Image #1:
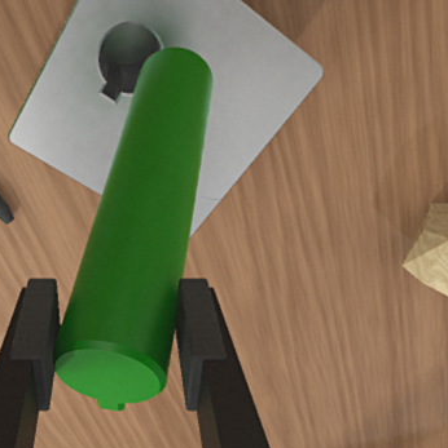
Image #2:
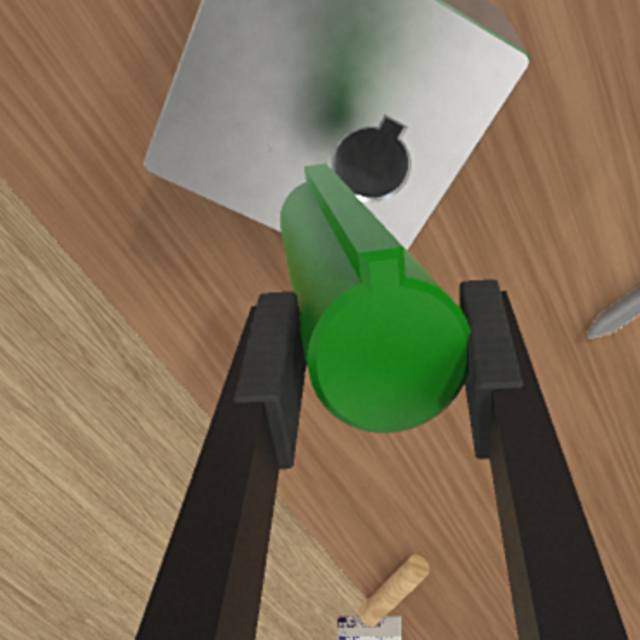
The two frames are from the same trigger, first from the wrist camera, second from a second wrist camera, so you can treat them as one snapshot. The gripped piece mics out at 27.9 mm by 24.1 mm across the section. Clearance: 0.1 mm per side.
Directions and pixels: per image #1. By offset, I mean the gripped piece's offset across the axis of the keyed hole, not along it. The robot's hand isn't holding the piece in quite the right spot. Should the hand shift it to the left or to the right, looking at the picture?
It should shift it to the left.

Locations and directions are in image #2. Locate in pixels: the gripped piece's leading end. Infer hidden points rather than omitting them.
(321, 220)

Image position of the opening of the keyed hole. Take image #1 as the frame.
(130, 60)

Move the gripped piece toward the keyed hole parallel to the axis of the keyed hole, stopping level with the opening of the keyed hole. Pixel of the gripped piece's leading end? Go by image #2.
(328, 169)

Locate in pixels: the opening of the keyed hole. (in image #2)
(371, 165)

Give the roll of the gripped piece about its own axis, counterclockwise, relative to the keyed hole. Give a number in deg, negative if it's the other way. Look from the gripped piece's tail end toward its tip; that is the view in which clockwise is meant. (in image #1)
33

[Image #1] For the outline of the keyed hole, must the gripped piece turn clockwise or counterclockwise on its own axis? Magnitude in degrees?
33° clockwise

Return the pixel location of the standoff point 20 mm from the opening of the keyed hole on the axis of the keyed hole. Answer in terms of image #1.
(131, 73)

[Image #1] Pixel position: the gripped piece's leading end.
(176, 82)

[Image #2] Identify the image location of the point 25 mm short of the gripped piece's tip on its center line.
(330, 238)

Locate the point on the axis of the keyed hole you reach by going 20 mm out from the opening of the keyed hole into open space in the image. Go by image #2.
(370, 193)

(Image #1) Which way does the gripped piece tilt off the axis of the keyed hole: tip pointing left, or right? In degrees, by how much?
11° right

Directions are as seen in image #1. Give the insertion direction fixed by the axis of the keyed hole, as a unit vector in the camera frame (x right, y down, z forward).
[0.00, -0.60, 0.80]

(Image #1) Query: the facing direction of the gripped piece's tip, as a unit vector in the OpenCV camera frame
[0.19, -0.80, 0.57]

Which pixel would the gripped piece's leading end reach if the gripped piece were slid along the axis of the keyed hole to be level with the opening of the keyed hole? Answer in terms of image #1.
(167, 58)

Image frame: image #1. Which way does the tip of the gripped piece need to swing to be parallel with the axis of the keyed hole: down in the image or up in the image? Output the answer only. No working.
Down

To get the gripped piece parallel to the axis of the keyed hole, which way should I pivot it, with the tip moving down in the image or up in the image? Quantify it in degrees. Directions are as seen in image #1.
17° down
